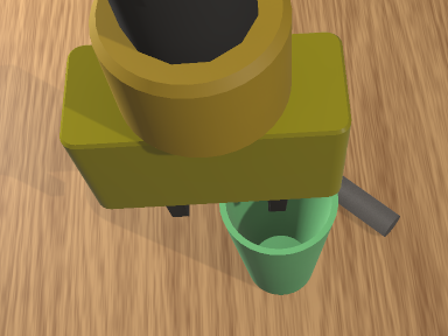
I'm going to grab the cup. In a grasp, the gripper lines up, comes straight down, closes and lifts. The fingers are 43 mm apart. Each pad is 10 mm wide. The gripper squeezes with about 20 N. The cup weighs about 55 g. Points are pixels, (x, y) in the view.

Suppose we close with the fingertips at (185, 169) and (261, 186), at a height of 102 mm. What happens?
The fingers miss it, and close on air.
